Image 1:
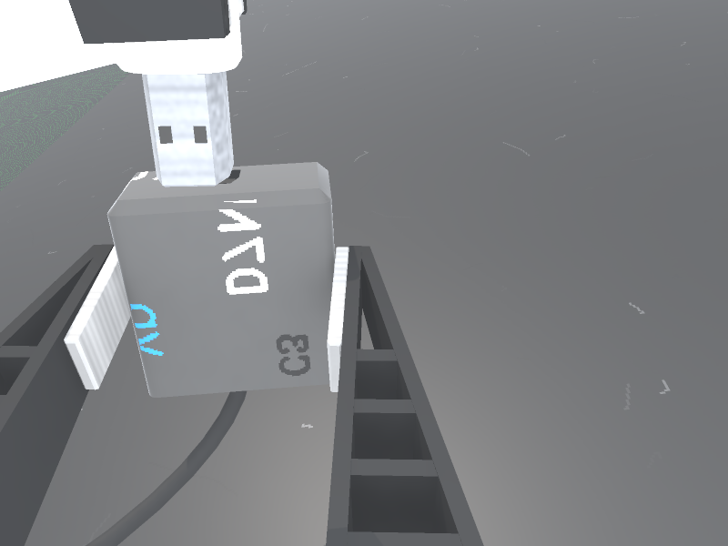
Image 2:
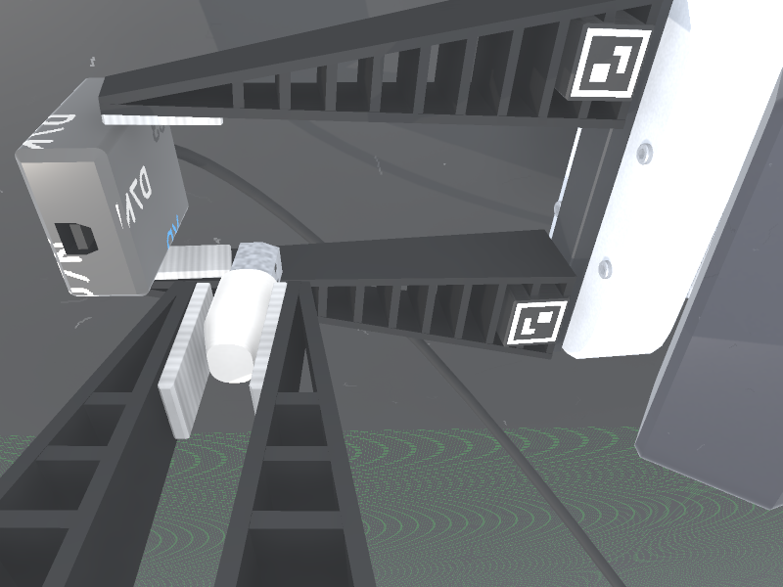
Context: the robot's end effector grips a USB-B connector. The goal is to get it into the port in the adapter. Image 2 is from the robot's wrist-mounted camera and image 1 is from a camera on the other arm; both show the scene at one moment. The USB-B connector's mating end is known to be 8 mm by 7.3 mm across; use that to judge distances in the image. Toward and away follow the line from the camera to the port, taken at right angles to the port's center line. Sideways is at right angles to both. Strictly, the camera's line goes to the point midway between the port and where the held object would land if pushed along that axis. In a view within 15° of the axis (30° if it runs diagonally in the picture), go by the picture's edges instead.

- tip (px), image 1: x=194, y=176
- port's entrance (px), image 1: x=216, y=177
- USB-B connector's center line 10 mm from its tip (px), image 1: x=184, y=84
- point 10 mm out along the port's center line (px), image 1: x=208, y=122
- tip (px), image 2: x=262, y=259
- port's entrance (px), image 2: x=77, y=239
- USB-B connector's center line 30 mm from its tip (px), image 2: x=231, y=362
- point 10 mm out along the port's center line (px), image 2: x=59, y=266
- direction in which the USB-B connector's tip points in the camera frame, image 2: [0.01, -0.59, 0.81]
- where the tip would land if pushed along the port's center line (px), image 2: x=273, y=218
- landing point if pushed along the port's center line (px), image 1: x=213, y=290
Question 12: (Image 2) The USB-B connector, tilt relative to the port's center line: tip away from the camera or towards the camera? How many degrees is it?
away, 2°
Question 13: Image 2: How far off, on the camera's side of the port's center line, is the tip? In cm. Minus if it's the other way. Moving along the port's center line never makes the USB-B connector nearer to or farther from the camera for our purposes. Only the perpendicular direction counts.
2.7
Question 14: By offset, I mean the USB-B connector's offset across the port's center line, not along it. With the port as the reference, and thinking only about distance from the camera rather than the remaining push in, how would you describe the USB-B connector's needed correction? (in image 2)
Further from the camera
